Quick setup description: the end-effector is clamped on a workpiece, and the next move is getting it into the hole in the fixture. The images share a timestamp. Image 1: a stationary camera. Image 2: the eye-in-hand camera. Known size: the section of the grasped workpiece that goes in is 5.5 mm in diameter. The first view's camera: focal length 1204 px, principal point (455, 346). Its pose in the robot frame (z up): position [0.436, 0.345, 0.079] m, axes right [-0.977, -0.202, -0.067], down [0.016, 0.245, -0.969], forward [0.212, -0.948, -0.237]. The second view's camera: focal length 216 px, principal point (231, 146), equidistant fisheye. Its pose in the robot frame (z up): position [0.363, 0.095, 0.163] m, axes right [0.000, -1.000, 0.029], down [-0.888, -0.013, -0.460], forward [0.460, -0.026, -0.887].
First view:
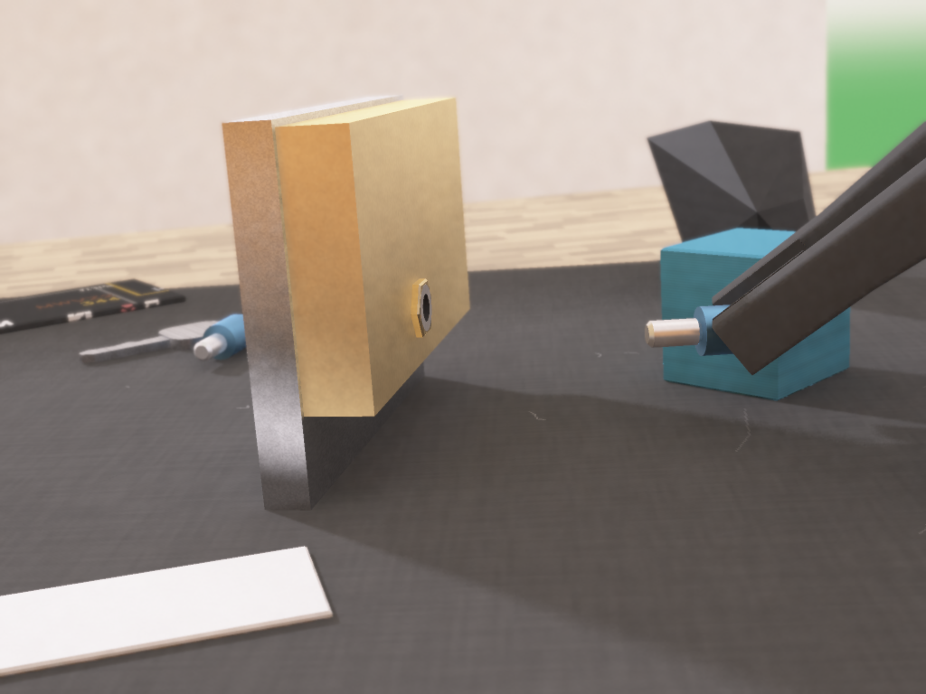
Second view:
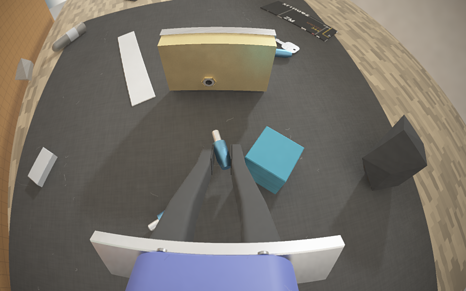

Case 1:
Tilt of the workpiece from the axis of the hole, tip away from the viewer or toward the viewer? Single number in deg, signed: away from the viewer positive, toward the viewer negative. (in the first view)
-17
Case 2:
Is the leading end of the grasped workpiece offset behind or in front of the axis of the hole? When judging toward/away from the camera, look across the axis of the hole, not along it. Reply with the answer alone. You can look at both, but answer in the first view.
Behind
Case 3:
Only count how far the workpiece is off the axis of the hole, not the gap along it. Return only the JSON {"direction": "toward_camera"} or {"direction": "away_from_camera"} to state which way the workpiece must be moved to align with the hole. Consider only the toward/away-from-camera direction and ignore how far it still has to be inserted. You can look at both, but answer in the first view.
{"direction": "toward_camera"}
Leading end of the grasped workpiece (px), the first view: (646, 334)
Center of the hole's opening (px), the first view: (426, 307)
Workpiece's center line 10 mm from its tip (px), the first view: (695, 331)
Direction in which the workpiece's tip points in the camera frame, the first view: [-0.99, 0.06, -0.08]
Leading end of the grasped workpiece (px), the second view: (214, 131)
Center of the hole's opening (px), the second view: (208, 82)
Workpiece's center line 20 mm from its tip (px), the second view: (222, 153)
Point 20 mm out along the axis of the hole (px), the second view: (207, 100)
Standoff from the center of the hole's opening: 44 mm
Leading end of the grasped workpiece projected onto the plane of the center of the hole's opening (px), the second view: (217, 88)
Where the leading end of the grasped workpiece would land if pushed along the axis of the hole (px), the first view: (436, 338)
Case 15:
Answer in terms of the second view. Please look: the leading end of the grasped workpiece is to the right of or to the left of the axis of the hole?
Right
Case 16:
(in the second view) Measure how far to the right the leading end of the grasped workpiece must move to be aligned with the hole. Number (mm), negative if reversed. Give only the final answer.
-8
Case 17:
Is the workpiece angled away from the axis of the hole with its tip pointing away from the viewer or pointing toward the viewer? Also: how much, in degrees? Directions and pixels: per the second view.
0 degrees
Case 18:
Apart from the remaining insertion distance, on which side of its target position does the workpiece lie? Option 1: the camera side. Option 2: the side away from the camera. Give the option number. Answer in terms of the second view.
2
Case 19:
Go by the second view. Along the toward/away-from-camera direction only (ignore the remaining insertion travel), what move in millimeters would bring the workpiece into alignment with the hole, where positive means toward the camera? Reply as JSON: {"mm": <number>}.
{"mm": 8}
